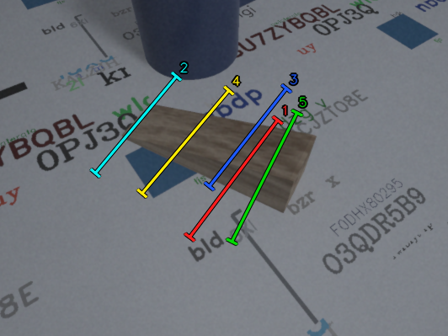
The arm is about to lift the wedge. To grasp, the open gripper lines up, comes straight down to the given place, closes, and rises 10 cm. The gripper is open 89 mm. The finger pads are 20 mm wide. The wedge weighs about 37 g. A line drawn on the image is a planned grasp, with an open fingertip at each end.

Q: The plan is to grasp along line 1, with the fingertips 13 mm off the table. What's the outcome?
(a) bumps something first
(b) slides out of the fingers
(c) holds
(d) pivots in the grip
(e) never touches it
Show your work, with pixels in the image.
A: Open fingertips: (189, 237) and (277, 120)
Way in: clear.
The fingers overlap it by 16 mm from their tips.
Width at the pads: 30 mm
Once gripped, the pads press on it head-on.
Weight: about 37 g
Center of mass: (232, 153), 11 mm horizontally from the middle of where it's gripped
The pads can hold that.
Answer: c
